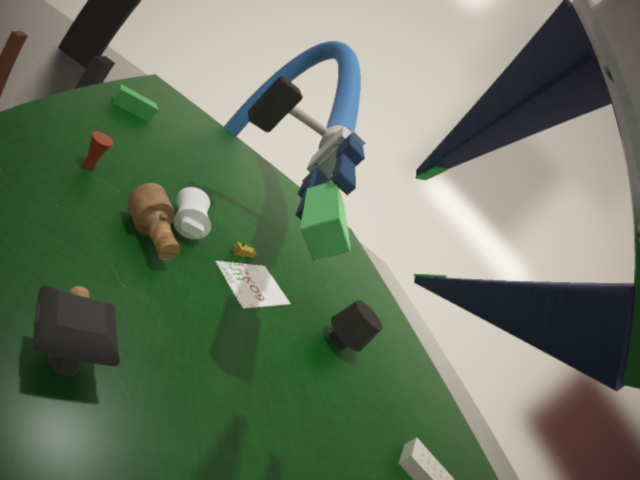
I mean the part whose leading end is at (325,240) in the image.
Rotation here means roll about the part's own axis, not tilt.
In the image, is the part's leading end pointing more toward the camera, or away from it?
toward
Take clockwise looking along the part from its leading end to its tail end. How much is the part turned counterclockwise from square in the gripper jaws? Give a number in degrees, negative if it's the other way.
-28
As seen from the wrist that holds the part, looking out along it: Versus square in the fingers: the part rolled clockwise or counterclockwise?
counterclockwise
